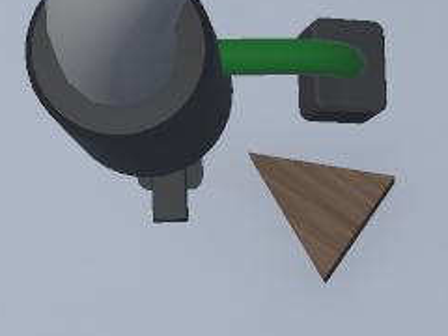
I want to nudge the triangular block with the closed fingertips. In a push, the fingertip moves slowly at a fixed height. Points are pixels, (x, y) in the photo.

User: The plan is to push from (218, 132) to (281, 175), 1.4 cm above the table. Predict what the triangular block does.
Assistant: It slides along with almost no turn.

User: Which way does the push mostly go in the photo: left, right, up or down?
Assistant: right
